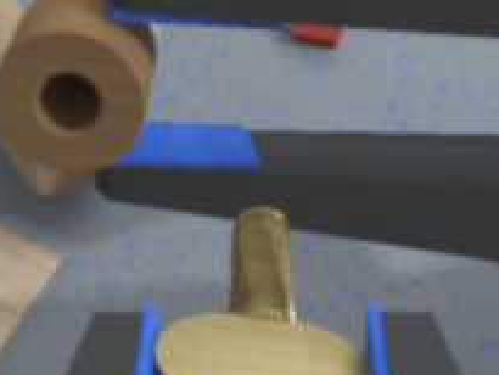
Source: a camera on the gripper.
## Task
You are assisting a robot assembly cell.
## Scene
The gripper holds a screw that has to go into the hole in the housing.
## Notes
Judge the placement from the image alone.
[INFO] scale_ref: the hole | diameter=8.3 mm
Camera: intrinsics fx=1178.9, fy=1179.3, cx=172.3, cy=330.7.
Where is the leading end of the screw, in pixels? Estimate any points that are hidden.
[260, 231]
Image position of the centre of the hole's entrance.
[69, 105]
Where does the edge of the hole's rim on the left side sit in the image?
[37, 100]
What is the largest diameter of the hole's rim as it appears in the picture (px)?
64 px
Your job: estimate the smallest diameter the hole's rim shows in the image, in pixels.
57 px
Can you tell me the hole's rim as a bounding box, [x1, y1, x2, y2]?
[37, 75, 100, 133]
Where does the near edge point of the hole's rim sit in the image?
[71, 75]
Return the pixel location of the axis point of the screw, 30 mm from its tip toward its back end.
[261, 364]
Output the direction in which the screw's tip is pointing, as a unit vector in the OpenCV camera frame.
[0.06, -0.58, 0.82]
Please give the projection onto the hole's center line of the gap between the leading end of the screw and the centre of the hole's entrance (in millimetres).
4 mm
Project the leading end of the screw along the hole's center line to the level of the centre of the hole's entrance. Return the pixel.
[260, 216]
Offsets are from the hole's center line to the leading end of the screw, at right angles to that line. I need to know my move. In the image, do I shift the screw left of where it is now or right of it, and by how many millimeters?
Left of it, 28 mm
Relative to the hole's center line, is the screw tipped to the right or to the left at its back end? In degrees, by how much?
0°
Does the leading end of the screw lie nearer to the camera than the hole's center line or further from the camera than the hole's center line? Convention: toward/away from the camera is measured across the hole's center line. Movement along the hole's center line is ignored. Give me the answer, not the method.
Further
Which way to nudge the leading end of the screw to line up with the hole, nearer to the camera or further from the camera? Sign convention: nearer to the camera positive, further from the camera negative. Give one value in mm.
12
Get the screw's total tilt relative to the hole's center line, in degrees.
0°
